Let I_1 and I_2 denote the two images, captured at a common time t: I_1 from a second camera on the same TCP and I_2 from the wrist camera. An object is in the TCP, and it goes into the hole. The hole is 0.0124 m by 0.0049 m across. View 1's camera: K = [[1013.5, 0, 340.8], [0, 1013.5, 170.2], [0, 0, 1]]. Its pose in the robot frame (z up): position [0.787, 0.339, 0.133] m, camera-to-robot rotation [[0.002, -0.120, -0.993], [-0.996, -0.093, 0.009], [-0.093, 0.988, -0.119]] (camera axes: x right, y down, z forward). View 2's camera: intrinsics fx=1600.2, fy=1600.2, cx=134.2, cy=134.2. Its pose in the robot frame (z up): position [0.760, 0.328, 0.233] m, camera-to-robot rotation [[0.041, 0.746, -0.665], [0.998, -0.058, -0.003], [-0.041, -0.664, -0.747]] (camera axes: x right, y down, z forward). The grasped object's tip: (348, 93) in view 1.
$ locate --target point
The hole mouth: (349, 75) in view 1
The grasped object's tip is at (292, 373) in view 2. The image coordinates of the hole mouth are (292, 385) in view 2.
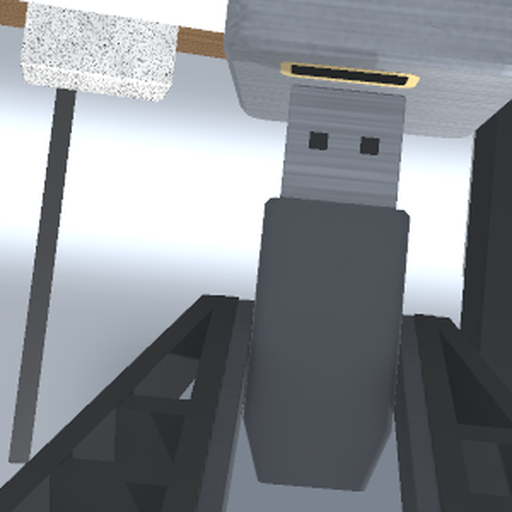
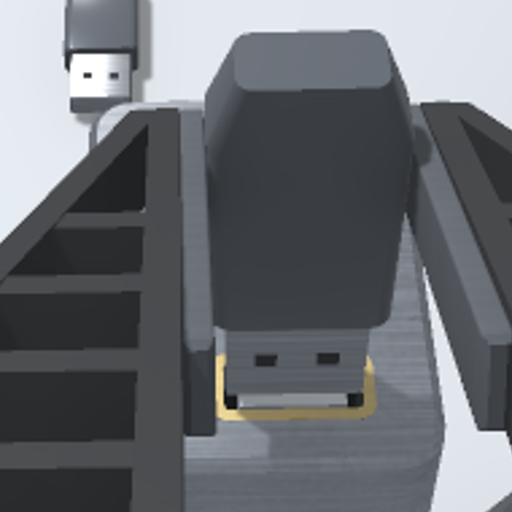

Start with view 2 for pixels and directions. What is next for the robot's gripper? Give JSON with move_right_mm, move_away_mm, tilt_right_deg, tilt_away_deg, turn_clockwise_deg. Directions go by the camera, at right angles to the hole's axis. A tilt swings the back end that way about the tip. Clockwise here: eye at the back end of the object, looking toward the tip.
{"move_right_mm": 0.1, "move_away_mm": 0.0, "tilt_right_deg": 0, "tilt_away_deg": 0, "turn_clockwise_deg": 0}

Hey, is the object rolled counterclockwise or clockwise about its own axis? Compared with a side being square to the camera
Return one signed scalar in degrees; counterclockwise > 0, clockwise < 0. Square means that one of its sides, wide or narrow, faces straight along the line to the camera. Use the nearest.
6.3

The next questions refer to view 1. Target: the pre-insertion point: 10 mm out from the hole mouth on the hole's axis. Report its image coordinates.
(340, 168)

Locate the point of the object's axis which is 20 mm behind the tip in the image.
(330, 283)

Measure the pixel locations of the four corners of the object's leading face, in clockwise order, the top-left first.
(291, 83), (406, 95), (402, 103), (291, 92)

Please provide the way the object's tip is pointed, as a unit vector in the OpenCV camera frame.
[0.09, -0.99, 0.12]

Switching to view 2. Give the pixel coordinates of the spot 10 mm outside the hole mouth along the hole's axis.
(296, 321)

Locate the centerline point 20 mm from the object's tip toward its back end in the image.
(301, 235)

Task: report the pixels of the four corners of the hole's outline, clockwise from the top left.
(222, 363), (359, 361), (364, 407), (224, 410)

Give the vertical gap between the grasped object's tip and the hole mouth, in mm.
2.0

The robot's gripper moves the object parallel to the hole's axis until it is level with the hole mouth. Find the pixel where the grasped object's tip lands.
(292, 385)

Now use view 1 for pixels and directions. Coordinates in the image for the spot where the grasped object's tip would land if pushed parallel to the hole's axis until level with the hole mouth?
(349, 75)
